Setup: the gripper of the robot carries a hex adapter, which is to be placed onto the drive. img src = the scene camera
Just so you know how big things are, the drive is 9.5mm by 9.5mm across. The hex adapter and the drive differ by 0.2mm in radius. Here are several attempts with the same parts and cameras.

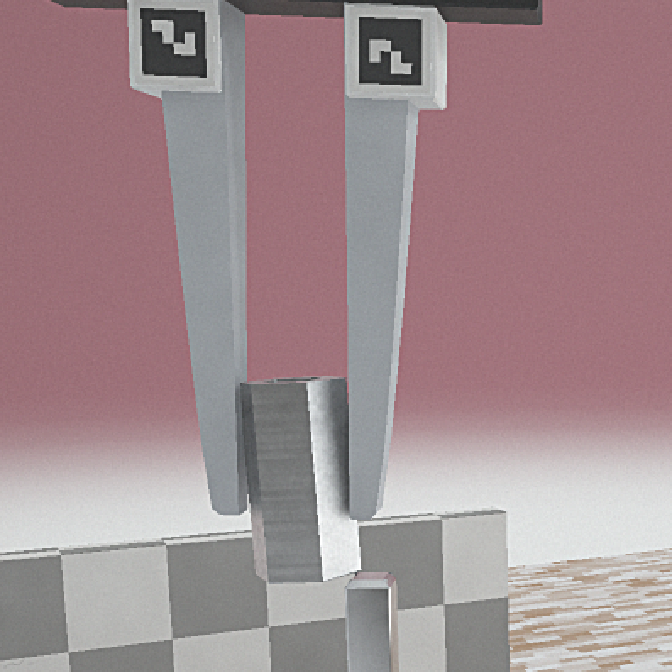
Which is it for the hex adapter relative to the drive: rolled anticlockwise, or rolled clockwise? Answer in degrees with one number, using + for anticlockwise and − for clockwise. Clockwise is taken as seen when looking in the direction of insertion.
-2

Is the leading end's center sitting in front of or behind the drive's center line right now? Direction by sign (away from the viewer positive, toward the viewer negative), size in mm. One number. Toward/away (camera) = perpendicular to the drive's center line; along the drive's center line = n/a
2.9

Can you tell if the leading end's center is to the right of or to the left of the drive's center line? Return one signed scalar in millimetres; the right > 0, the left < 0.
-12.8

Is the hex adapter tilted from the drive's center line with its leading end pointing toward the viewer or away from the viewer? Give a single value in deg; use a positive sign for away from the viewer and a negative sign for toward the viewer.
-1

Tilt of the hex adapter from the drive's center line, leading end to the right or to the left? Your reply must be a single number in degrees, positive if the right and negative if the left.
2
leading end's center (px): (308, 573)
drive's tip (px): (370, 575)

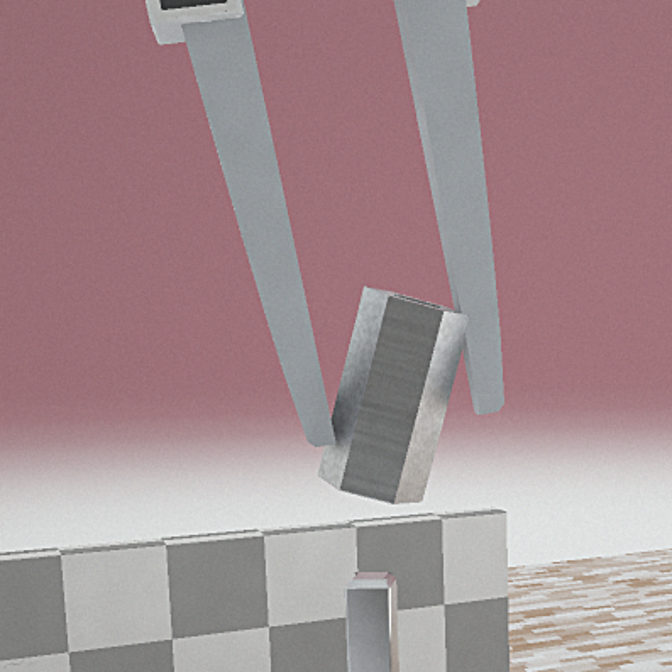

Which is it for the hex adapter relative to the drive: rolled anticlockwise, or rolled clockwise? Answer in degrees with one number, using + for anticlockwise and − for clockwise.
6

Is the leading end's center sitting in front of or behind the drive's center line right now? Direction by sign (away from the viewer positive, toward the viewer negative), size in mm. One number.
2.8

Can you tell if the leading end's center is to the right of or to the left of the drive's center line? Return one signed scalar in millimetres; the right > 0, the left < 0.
0.5

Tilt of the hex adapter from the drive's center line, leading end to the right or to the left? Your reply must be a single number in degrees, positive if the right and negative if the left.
-16
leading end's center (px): (369, 489)
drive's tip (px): (370, 575)
